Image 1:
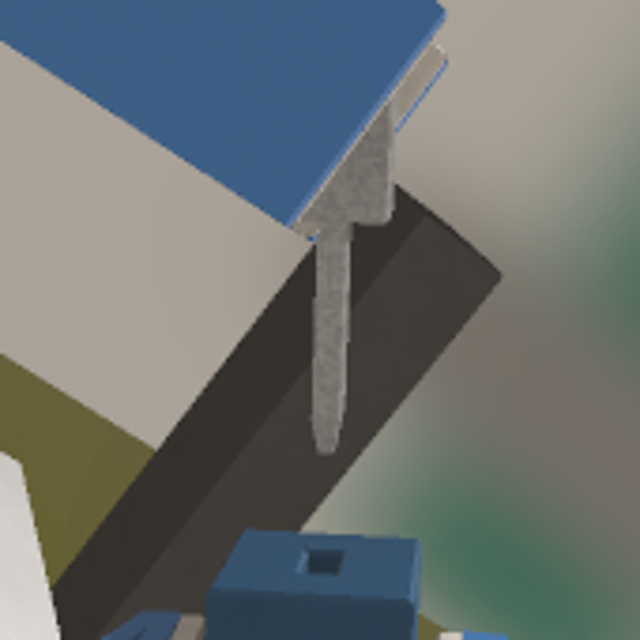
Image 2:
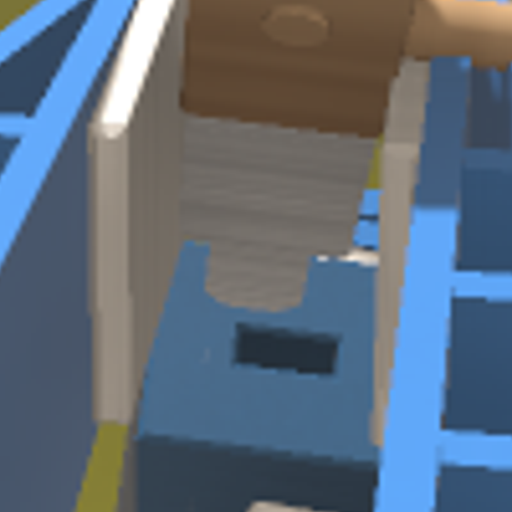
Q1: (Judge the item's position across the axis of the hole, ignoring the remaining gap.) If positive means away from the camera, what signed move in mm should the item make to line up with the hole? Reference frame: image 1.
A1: -2.8 mm
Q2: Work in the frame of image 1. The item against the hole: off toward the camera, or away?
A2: away
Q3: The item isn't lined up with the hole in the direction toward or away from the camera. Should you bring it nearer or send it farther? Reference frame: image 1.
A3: Nearer
